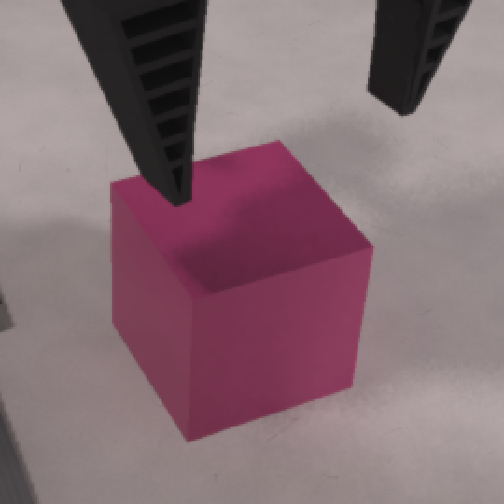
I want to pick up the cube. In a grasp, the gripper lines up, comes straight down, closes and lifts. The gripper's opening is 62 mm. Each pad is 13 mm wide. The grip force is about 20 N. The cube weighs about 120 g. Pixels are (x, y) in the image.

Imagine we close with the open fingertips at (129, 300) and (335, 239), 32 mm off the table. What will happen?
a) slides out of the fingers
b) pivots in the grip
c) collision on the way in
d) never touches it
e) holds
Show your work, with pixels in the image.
Way in: clear.
The fingers overlap it by 19 mm from their tips.
Width at the pads: 50 mm
Once gripped, the pads press on it head-on.
Weight: about 120 g
Center of mass: (234, 287), 1 mm horizontally from the middle of where it's gripped
The pads can hold that.
Answer: e
